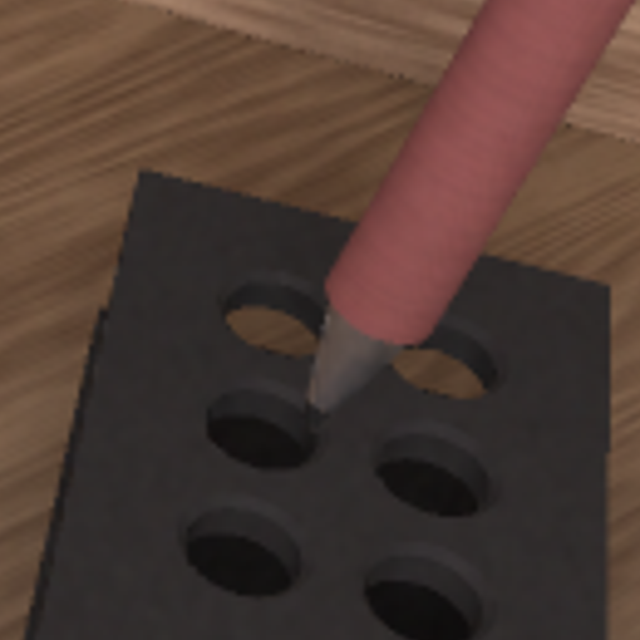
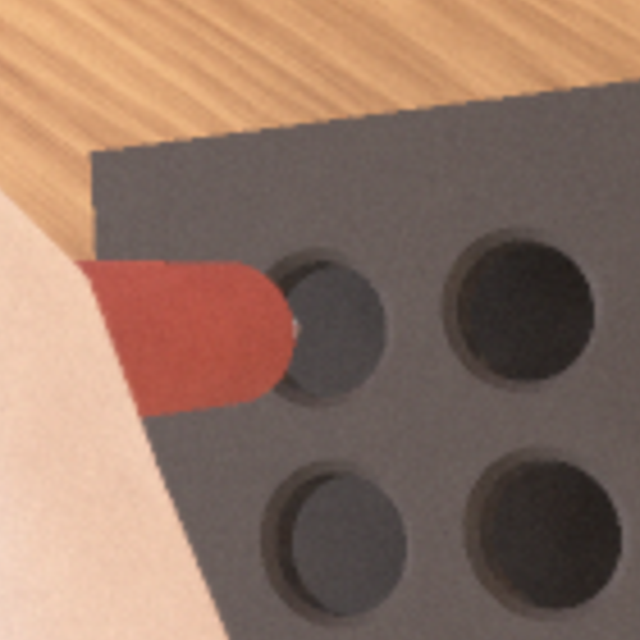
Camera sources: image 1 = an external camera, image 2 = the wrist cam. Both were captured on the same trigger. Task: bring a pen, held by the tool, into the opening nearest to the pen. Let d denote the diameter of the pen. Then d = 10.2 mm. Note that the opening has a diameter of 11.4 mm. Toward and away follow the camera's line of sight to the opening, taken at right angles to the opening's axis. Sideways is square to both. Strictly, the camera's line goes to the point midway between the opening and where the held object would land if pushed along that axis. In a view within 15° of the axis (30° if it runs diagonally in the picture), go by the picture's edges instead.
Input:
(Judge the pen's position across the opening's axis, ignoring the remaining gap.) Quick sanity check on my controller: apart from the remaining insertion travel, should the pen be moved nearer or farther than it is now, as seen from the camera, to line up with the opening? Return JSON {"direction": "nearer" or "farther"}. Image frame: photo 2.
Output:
{"direction": "farther"}
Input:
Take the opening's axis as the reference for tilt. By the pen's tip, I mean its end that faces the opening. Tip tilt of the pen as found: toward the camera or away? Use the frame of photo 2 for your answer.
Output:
As found, the tip is tilted 6° away from the camera.
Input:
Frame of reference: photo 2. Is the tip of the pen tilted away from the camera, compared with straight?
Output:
Yes
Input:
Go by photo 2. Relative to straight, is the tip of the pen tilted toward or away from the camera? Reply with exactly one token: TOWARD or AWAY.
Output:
AWAY
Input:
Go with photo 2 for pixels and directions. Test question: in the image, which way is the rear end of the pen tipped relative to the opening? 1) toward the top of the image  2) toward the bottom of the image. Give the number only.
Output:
2
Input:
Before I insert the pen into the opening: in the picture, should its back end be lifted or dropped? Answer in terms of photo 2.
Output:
Lifted
